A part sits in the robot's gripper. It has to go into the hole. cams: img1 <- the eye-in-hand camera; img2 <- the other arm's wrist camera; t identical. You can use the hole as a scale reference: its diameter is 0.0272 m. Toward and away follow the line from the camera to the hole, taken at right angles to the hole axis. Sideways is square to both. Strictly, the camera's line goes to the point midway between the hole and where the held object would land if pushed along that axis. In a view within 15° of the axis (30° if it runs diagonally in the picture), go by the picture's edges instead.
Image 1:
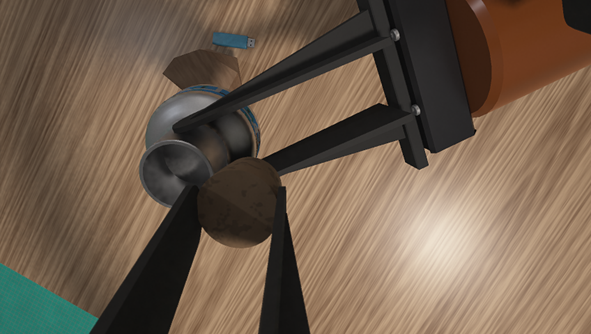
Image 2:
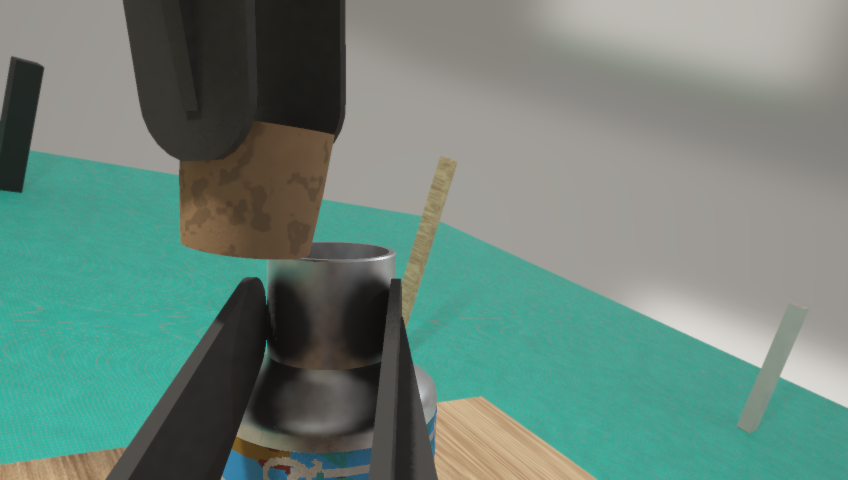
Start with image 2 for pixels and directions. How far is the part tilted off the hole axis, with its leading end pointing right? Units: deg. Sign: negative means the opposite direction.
-6

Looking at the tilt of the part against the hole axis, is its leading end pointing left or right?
left

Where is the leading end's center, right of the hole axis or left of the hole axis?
left

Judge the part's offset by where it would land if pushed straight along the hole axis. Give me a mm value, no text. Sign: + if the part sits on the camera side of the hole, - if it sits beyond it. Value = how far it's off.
24.7

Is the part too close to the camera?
Yes.
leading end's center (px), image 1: [251, 186]
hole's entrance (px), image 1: [176, 176]
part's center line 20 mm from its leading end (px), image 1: [239, 206]
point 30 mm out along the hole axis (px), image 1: [147, 212]
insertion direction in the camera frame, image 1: [0.06, -0.37, 0.93]
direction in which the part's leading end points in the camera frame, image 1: [0.10, -0.28, 0.95]
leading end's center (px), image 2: [247, 246]
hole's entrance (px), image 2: [332, 250]
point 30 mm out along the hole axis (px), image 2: [335, 123]
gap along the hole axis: 4.3 mm
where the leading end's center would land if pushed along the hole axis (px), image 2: [247, 268]
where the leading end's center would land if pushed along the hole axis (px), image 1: [252, 182]
